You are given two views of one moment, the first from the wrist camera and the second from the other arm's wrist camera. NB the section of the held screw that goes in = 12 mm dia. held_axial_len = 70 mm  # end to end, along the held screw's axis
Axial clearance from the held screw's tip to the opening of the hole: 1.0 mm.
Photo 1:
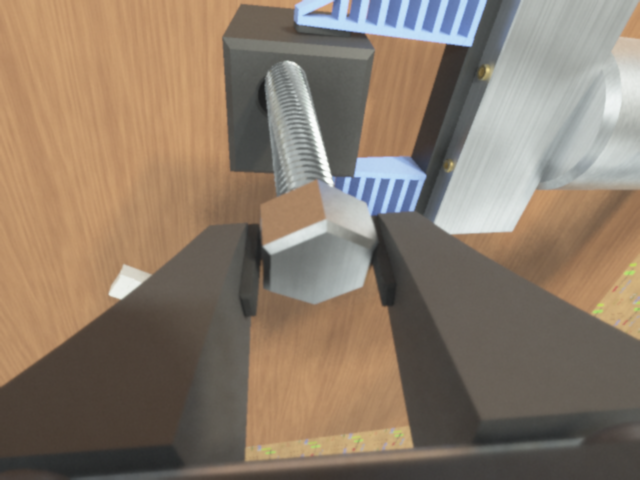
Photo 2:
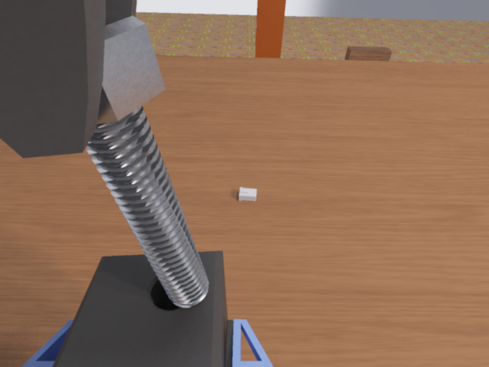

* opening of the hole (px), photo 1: (280, 97)
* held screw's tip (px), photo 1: (285, 80)
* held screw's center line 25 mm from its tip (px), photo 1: (294, 127)
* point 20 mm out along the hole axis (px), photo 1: (278, 125)
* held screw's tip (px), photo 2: (189, 289)
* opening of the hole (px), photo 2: (172, 288)
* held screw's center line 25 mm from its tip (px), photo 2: (164, 234)
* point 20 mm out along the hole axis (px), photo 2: (161, 240)
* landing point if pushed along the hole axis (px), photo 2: (190, 291)
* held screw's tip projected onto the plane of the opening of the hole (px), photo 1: (285, 79)
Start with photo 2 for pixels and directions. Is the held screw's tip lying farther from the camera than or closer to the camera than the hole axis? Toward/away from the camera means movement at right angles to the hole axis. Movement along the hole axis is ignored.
closer
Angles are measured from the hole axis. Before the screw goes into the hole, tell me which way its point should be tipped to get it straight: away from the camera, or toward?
Toward
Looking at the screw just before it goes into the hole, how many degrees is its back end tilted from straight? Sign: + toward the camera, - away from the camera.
+3.3°
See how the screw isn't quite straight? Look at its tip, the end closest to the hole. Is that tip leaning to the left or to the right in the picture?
Right
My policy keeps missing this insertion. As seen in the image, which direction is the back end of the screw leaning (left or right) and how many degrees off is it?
Left, 8.3 degrees
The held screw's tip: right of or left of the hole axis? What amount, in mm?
5 mm right
